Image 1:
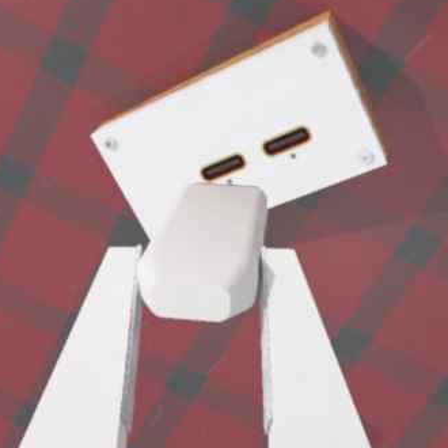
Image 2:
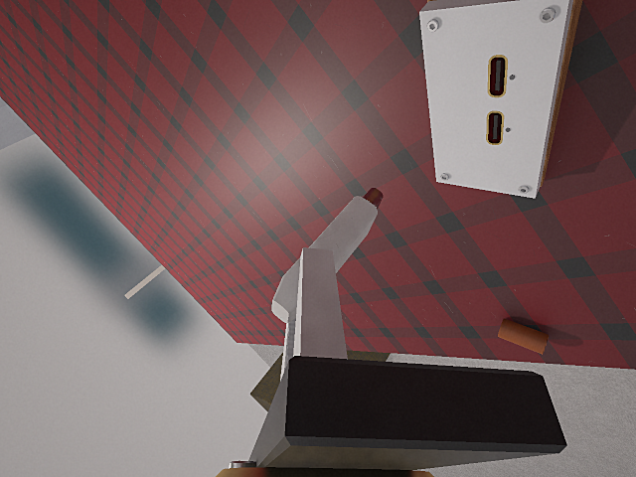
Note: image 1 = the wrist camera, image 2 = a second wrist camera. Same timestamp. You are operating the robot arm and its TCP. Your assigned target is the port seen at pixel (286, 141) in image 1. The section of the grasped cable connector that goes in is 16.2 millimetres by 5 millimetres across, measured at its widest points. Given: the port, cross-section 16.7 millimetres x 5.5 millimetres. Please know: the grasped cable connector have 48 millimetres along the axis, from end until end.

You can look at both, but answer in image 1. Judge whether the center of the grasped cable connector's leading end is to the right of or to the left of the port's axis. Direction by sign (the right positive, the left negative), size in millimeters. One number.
-10.6
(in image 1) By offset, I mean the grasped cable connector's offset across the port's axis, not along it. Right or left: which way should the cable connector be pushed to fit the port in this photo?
It should be pushed to the right.
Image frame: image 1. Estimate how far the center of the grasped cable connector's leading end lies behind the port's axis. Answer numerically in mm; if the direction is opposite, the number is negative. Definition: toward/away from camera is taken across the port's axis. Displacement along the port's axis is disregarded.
-11.7
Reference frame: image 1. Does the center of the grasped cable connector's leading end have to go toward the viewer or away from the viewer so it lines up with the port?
away
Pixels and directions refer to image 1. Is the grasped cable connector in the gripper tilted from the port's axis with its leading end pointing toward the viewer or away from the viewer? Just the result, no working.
away
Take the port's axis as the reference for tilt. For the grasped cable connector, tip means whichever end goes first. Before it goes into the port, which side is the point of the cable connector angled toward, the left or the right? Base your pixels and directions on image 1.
It's angled toward the left.
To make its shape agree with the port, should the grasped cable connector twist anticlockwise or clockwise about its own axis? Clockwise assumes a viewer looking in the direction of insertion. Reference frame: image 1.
anticlockwise
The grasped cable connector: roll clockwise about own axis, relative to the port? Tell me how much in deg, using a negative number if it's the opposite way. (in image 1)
27
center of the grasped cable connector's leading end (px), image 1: (226, 194)
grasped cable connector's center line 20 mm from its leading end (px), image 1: (214, 229)
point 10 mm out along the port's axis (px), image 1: (283, 151)
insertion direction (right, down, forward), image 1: [0.19, -0.38, 0.91]
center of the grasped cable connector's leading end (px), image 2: (372, 203)
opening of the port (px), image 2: (497, 77)
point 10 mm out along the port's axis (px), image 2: (489, 90)
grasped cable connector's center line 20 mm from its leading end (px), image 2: (338, 243)
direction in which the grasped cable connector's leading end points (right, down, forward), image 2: [0.60, -0.65, 0.47]
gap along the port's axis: 79.1 mm
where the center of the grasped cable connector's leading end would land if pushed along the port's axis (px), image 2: (458, 76)
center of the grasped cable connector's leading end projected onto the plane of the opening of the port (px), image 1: (267, 100)
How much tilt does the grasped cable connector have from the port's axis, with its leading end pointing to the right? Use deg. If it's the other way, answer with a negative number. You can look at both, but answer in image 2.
5
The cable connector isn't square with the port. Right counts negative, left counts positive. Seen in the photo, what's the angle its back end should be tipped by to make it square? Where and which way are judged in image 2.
-5°
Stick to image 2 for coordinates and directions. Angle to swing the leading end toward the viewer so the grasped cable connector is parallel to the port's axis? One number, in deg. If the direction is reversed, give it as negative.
3
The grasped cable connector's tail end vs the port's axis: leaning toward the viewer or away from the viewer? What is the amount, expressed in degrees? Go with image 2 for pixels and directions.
toward, 3°
